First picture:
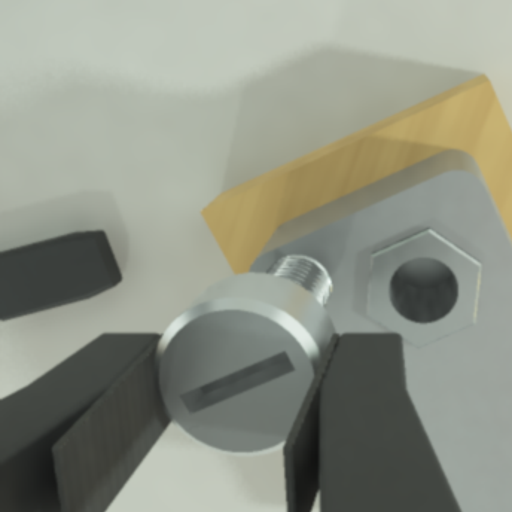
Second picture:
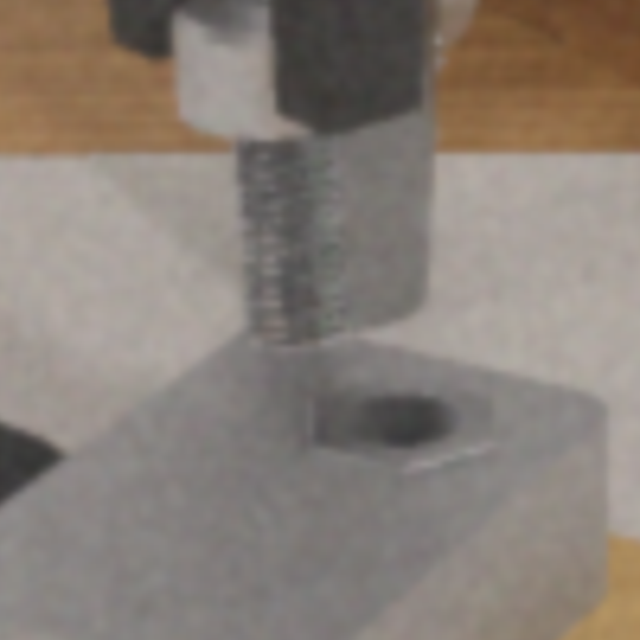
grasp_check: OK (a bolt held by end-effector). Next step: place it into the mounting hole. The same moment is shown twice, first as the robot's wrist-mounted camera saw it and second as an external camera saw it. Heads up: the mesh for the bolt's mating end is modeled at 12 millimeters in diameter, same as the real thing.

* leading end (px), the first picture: [298, 285]
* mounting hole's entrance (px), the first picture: [423, 290]
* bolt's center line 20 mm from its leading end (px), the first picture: [271, 328]
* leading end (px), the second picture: [297, 332]
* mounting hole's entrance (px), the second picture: [401, 420]
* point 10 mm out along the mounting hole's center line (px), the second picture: [400, 335]
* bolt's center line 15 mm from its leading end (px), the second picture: [289, 206]
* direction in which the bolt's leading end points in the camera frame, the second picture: [0.07, 0.92, 0.38]
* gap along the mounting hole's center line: 1.4 mm
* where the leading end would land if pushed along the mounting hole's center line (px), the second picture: [297, 344]
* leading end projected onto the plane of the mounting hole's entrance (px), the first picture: [300, 283]
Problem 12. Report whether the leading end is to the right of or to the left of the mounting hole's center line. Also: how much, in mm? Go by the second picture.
left, 11.1 mm
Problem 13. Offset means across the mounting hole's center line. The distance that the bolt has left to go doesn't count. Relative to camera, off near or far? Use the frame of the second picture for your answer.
Far
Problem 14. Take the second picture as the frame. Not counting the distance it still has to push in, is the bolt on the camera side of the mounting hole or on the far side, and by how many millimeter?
On the far side, 19.0 mm.
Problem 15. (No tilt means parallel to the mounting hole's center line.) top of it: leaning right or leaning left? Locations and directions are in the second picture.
left
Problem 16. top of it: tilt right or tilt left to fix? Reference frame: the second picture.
right
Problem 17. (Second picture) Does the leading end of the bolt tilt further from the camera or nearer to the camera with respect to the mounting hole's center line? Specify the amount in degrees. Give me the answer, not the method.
nearer, 3 degrees
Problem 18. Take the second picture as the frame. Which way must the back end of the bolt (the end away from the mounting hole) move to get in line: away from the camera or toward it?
Toward it
